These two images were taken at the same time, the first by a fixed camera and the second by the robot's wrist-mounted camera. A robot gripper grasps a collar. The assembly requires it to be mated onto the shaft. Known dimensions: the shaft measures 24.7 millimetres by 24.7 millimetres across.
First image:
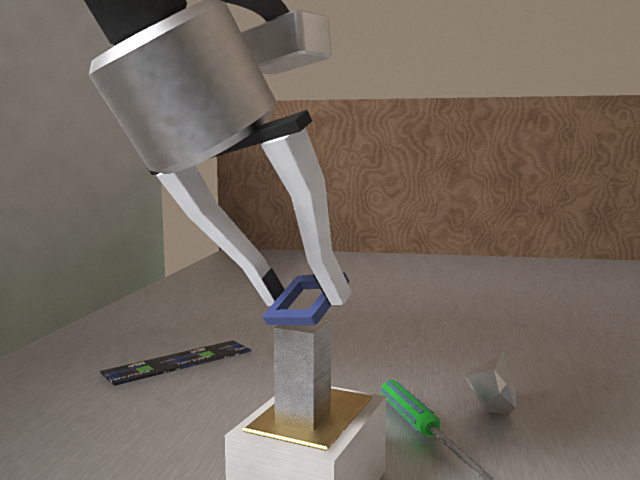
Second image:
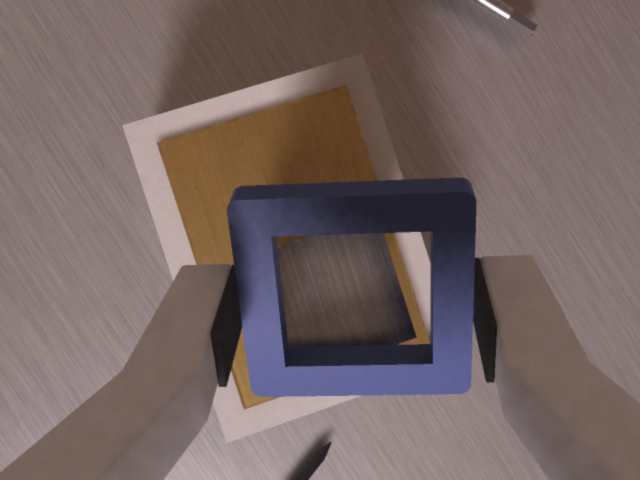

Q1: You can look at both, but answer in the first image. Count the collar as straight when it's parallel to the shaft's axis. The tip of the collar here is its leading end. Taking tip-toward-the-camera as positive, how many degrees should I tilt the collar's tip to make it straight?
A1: 16 degrees
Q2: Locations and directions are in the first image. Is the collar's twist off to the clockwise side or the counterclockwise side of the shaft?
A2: clockwise
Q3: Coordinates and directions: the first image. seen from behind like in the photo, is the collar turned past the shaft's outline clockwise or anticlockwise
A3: clockwise
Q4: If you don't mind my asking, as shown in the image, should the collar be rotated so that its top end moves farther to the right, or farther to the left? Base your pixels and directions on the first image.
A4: Its top end should move 26° farther to the right.
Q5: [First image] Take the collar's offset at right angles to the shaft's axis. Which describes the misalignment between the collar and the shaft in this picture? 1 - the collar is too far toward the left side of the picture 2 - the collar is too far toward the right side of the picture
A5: 2
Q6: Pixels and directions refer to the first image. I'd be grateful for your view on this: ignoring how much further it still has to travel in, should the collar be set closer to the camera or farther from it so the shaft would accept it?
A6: closer
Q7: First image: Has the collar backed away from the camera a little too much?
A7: Yes
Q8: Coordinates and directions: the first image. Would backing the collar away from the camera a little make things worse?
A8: Yes
